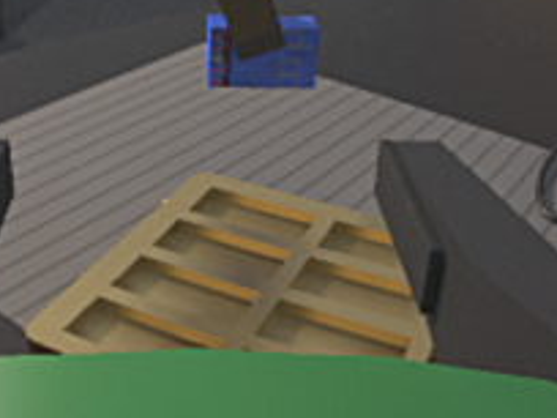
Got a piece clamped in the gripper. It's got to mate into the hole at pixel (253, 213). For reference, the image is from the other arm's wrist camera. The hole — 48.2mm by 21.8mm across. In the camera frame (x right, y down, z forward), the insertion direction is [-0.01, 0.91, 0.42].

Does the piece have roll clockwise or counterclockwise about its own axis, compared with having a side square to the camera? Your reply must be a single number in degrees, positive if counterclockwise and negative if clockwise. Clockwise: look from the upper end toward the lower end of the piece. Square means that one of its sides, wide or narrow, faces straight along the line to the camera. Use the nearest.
9
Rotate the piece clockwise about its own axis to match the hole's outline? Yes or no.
yes
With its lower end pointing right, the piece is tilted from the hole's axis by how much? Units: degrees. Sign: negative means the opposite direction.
-1
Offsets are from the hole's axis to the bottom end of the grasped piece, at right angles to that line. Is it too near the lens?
No
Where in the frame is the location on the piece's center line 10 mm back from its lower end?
(260, 58)
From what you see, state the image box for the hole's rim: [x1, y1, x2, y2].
[187, 186, 318, 242]
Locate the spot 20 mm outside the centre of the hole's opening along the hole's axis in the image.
(255, 169)
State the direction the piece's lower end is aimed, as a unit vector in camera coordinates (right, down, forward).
[-0.03, 0.93, 0.38]
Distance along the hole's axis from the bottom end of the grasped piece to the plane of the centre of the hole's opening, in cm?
4.04 cm
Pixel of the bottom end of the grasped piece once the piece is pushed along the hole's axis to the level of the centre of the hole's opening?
(255, 164)
